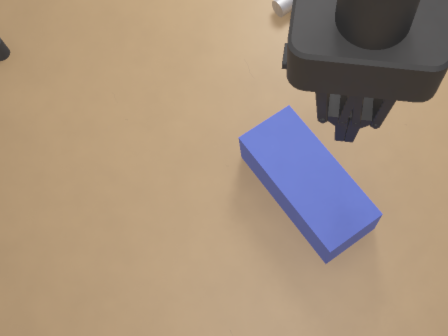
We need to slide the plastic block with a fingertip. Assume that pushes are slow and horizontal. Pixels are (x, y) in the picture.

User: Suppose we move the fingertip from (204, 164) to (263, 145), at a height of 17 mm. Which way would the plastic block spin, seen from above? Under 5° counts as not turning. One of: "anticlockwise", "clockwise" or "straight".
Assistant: clockwise
